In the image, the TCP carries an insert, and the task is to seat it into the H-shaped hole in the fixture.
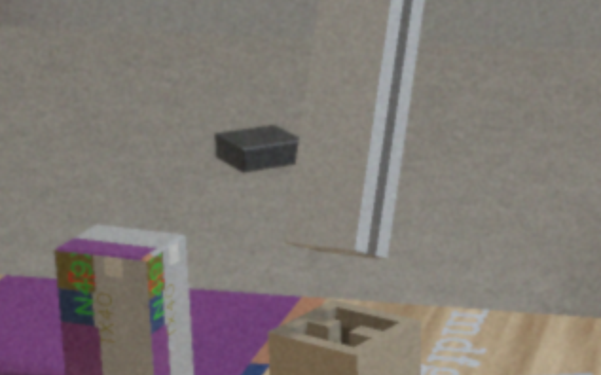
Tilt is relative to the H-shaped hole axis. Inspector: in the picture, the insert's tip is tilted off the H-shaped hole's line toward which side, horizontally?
Left

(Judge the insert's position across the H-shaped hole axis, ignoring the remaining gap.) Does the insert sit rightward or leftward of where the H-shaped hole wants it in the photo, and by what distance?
Leftward, 1 mm

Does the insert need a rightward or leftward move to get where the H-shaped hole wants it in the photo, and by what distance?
Rightward, 1 mm

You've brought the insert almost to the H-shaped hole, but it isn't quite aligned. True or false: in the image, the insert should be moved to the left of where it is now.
False

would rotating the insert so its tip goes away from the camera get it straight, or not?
yes

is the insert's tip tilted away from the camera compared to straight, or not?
no
